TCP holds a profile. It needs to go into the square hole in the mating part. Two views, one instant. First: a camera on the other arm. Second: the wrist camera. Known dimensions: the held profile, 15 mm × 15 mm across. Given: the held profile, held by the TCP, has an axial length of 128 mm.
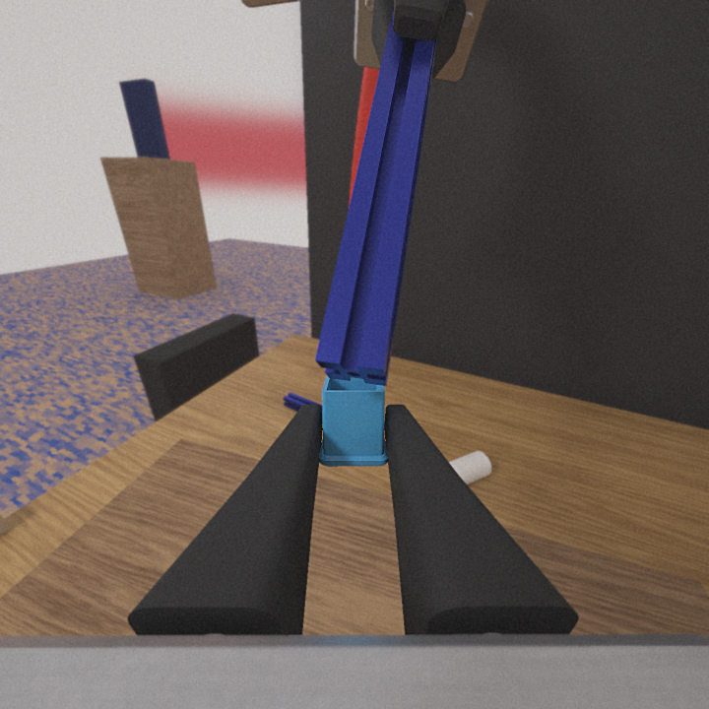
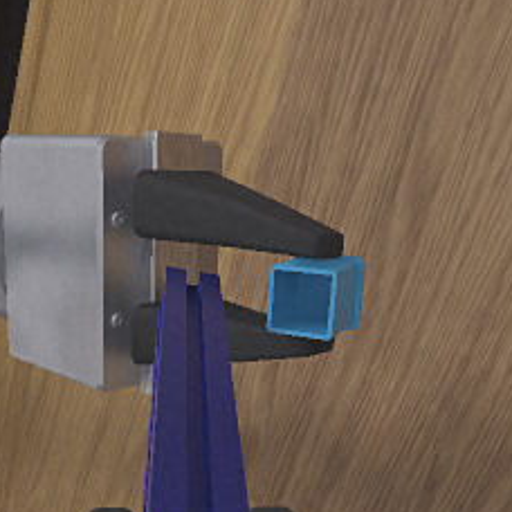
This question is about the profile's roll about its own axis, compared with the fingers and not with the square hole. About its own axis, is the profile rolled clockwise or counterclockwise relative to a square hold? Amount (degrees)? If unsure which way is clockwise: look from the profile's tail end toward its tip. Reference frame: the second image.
11 deg clockwise
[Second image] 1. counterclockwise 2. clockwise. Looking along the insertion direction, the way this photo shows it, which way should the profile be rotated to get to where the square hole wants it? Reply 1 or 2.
1
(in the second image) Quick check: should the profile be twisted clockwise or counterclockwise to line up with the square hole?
counterclockwise
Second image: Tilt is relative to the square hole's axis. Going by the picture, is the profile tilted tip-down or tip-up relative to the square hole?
tip-up
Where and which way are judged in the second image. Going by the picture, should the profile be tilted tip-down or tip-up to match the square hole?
tip-down
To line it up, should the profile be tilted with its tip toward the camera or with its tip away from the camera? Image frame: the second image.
Tilt it 22° with its tip toward the camera.
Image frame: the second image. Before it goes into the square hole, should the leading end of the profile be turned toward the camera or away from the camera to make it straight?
toward
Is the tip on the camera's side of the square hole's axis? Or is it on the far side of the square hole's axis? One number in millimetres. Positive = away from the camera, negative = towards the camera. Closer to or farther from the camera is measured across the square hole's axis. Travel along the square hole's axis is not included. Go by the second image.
27
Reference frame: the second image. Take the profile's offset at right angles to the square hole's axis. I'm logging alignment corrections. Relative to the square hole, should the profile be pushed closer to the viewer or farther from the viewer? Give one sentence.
It should be pushed closer to the viewer.
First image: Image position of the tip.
[353, 374]
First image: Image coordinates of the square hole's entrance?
[353, 382]
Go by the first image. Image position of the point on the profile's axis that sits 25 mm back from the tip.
[370, 281]
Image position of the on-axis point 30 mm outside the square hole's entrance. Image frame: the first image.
[353, 291]
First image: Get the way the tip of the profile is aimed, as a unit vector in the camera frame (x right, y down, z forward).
[-0.17, 0.94, -0.30]
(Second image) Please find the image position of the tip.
[188, 295]
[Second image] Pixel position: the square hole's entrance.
[300, 302]
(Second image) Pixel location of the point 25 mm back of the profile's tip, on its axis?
[188, 330]
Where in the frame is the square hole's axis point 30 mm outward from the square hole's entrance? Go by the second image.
[258, 321]
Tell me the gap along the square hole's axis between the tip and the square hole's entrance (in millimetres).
11
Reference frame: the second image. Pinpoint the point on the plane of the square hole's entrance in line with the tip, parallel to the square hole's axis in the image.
[205, 290]
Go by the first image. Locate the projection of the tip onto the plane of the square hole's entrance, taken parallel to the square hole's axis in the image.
[353, 417]
